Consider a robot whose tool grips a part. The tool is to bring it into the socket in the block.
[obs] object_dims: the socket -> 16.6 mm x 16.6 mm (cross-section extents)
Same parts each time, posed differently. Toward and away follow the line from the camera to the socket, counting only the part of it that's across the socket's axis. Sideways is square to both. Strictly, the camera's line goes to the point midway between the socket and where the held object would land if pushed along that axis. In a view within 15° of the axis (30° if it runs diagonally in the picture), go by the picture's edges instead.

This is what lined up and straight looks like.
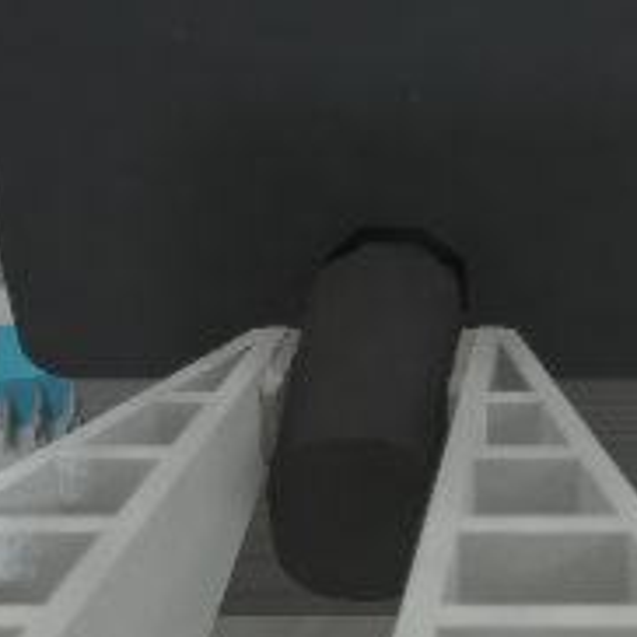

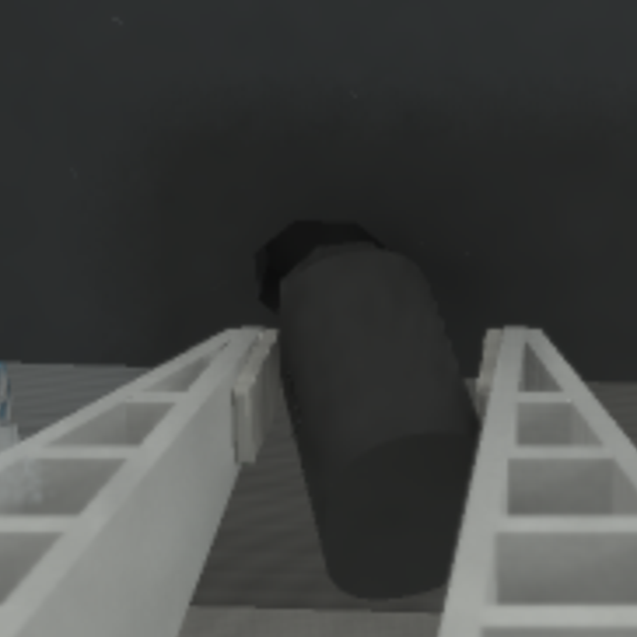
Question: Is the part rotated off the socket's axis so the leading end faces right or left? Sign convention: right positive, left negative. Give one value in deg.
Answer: -18.3
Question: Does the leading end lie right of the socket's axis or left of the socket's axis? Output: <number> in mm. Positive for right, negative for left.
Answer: 1.8
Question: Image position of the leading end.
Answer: (341, 291)
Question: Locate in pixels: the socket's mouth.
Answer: (328, 279)
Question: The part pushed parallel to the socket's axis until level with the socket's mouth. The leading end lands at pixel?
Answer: (344, 279)
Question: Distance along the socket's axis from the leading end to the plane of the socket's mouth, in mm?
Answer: 2.3 mm

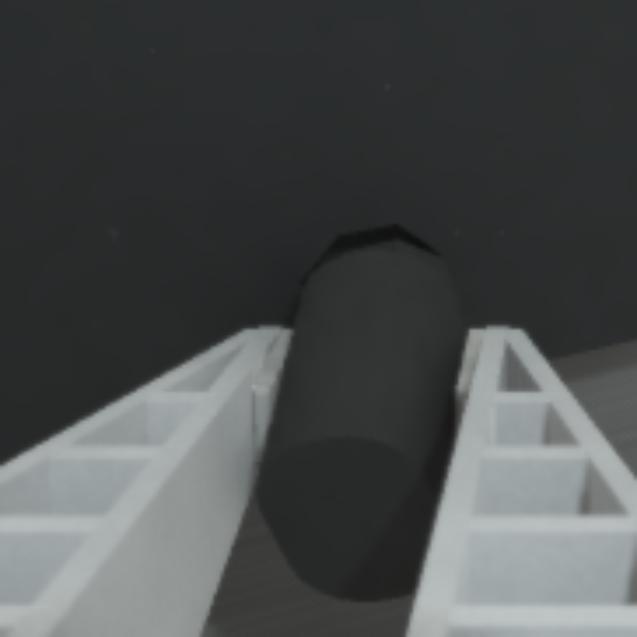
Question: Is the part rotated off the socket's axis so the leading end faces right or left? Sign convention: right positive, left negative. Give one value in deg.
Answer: 23.7
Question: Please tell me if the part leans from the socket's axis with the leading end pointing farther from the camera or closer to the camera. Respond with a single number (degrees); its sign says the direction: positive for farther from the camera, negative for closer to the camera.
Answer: -2.0
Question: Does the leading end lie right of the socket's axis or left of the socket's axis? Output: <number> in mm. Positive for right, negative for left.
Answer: 2.1
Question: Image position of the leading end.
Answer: (393, 290)
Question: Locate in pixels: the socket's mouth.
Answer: (373, 293)
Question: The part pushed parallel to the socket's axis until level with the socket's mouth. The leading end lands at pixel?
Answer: (386, 278)
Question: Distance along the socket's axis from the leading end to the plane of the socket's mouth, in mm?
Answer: 3.1 mm

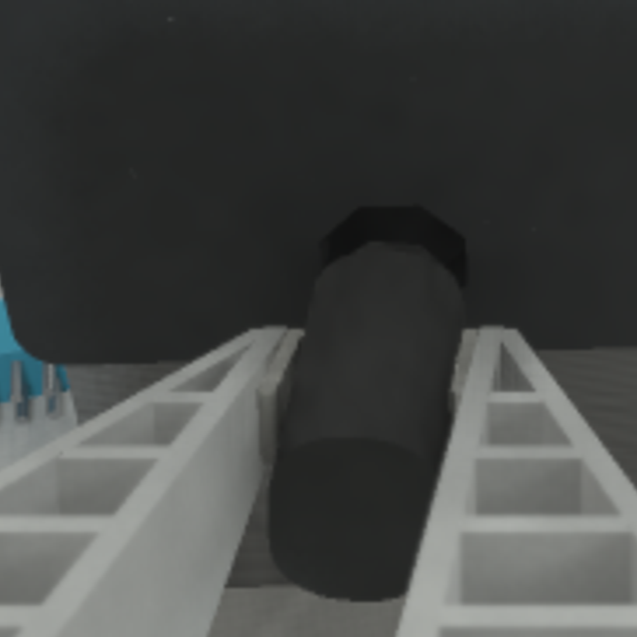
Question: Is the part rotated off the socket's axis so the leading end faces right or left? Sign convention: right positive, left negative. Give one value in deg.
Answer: 3.0
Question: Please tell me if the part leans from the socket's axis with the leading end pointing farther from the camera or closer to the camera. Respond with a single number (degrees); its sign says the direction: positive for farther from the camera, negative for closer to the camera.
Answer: 2.0
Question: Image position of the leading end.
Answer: (393, 290)
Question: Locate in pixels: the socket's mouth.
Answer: (394, 263)
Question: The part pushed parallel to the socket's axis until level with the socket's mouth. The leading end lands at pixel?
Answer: (394, 280)
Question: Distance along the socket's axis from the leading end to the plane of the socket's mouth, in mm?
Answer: 1.7 mm

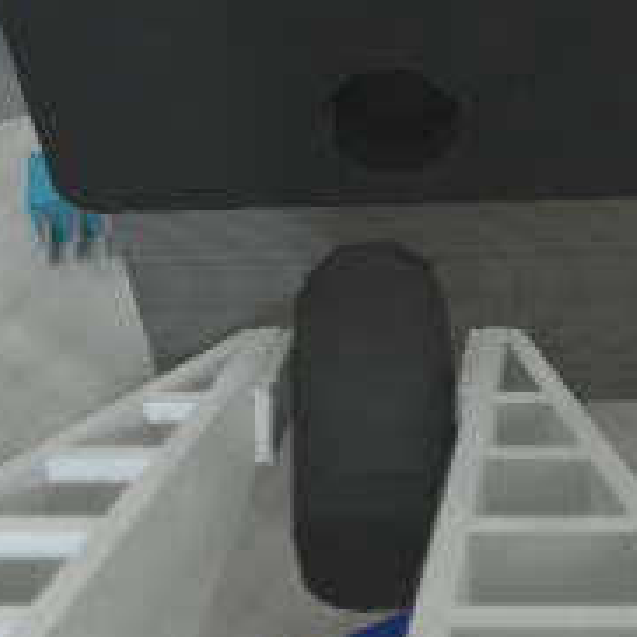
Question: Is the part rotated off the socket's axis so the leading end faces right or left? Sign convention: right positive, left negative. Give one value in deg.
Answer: -7.4
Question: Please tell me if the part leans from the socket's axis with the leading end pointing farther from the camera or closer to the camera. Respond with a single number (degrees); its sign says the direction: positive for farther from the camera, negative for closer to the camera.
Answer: 1.9
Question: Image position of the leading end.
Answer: (371, 284)
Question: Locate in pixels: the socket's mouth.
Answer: (392, 121)
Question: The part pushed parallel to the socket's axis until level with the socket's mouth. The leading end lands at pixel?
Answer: (391, 138)
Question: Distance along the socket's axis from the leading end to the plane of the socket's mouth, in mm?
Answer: 24.8 mm

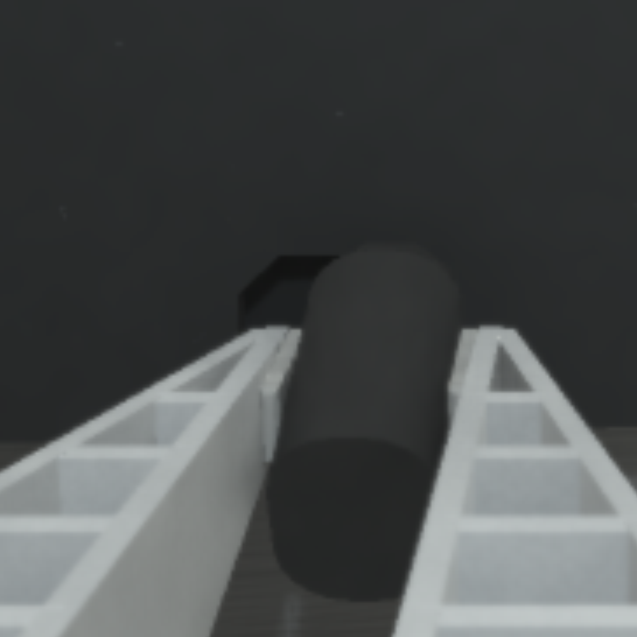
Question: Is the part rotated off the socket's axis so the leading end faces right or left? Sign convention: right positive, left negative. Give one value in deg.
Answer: 2.7
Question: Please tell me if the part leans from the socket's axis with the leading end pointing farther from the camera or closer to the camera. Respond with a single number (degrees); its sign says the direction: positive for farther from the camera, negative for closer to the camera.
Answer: -18.8
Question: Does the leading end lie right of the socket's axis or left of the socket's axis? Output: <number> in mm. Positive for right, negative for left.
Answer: 9.2
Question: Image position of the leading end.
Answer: (393, 290)
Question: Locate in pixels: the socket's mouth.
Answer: (309, 322)
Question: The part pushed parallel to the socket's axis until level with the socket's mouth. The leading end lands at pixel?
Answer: (394, 275)
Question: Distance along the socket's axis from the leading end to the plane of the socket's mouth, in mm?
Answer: 4.9 mm

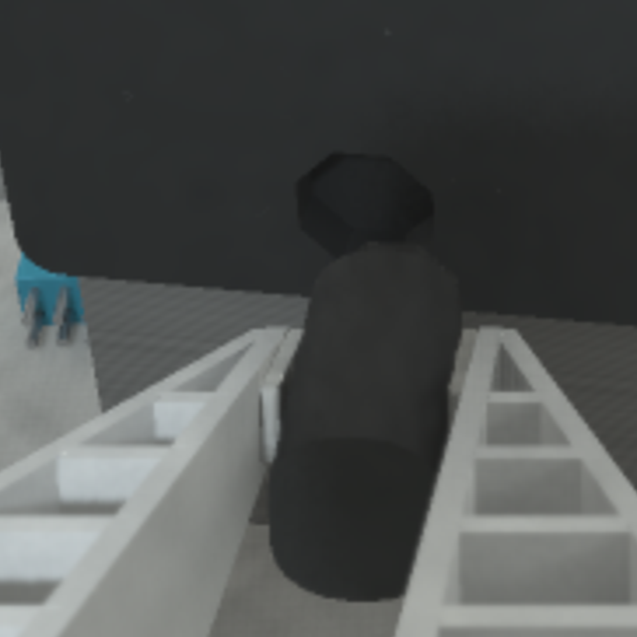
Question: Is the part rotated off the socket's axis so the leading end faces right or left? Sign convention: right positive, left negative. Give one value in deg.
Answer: -5.4
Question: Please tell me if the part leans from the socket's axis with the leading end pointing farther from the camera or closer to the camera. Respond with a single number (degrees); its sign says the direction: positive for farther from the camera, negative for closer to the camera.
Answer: 2.8
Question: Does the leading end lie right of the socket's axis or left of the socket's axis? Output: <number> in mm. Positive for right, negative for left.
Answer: 6.1
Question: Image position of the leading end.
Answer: (393, 290)
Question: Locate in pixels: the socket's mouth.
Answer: (365, 211)
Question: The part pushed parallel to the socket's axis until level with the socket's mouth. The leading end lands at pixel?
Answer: (412, 230)
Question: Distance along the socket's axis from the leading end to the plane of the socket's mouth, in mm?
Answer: 11.2 mm

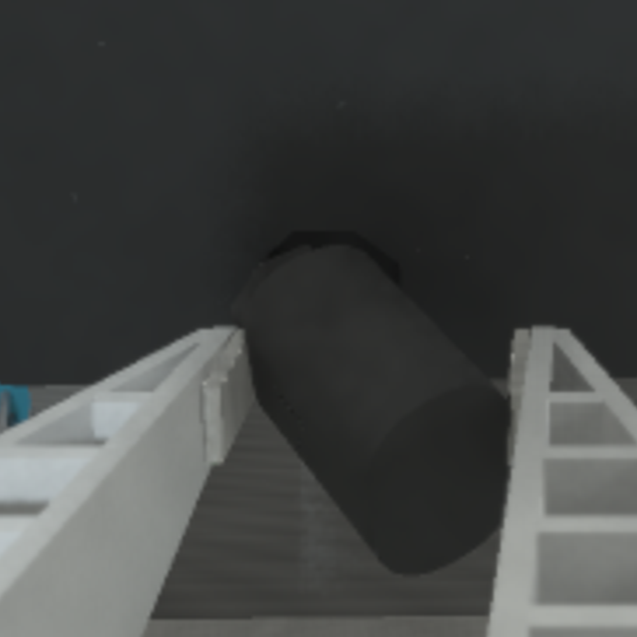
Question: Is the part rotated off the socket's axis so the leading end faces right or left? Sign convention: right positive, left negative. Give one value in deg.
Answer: -33.0
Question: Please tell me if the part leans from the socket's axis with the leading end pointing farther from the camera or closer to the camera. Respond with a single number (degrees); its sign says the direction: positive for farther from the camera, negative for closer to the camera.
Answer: 12.0
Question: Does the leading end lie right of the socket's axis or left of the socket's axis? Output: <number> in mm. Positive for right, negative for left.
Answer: -4.1
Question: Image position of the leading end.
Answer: (290, 302)
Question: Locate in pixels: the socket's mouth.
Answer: (330, 288)
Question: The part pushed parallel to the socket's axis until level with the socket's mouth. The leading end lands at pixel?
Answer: (295, 279)
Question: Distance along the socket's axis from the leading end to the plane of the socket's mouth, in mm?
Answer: 4.1 mm
